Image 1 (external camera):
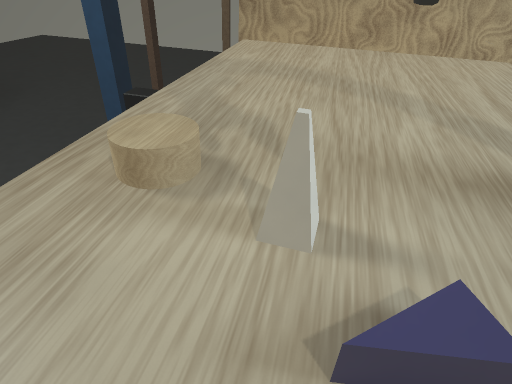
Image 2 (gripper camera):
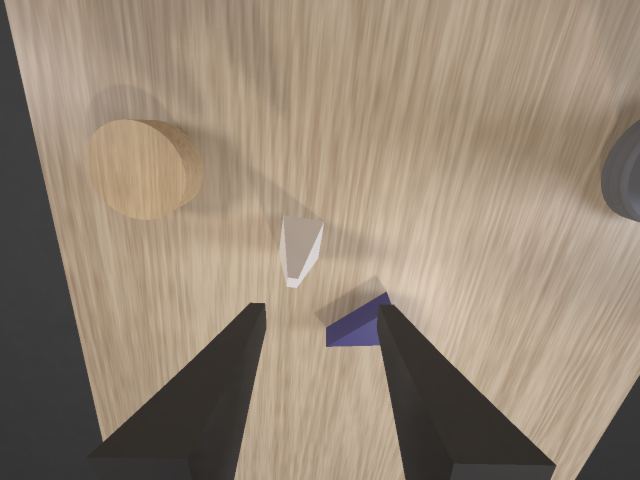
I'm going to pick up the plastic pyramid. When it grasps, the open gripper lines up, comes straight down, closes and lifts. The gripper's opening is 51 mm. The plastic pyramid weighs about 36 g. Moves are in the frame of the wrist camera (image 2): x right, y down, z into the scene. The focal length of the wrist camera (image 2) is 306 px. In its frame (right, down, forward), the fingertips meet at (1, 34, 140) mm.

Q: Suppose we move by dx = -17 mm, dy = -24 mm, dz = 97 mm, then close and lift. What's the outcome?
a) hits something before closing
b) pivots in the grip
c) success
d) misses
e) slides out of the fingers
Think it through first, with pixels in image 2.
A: Open fingertips: (265, 252) and (331, 253)
Their height above the table: 31 mm
Way in: clear.
The fingers overlap it by 49 mm from their tips.
Width at the pads: 25 mm
Once gripped, the pads press on it about 10° from head-on.
Weight: about 36 g
Center of mass: (299, 248), 2 mm horizontally from the middle of where it's gripped
The pads can hold that.
Answer: c
